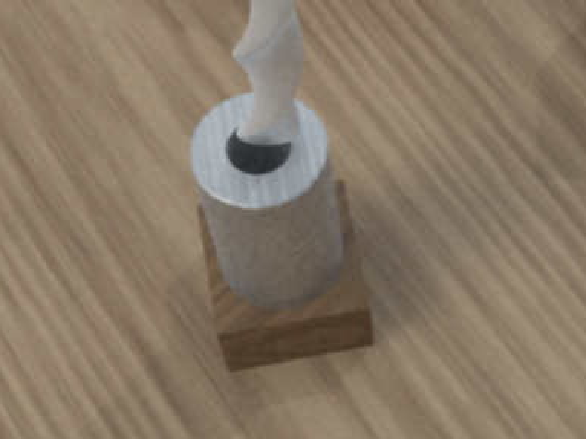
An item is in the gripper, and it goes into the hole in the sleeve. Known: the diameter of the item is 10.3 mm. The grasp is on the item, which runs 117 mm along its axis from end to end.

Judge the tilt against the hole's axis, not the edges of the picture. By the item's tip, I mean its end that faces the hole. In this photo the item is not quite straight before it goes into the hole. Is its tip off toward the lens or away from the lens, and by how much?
Away from the lens, 9.7°
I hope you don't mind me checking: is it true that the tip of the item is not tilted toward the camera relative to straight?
Yes
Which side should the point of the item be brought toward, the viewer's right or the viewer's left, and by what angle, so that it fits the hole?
The viewer's right, 4.9°
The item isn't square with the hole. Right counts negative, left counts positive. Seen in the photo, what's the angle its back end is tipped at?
-4.9°
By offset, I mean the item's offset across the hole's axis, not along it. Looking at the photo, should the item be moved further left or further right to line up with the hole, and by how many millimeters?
Further left, 2 mm
